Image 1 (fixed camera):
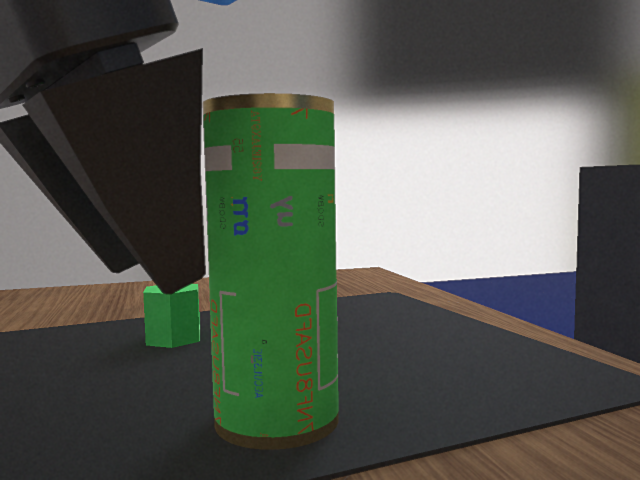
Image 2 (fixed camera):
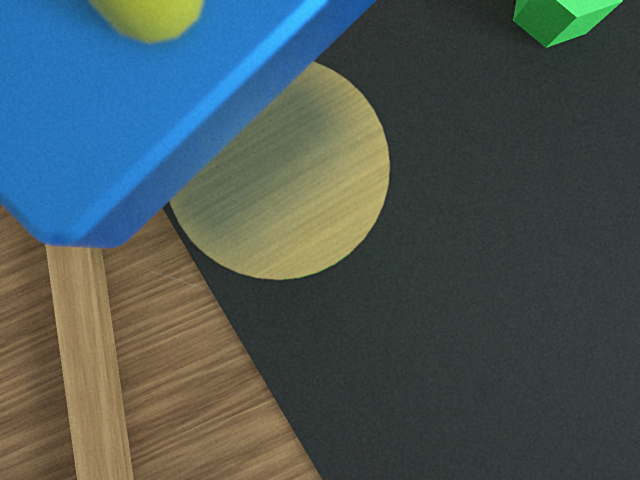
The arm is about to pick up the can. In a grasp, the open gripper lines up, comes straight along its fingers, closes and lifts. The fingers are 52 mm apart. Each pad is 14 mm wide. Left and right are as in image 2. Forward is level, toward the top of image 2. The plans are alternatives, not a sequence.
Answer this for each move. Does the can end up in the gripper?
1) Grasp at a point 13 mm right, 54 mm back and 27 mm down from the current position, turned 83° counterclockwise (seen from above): No.
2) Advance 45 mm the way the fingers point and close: No.
